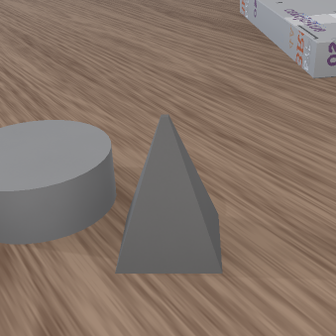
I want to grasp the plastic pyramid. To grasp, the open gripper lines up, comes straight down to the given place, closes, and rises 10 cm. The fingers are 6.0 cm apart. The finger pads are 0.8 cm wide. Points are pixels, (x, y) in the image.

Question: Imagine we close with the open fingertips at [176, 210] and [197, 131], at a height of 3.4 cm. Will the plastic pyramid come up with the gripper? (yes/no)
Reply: yes
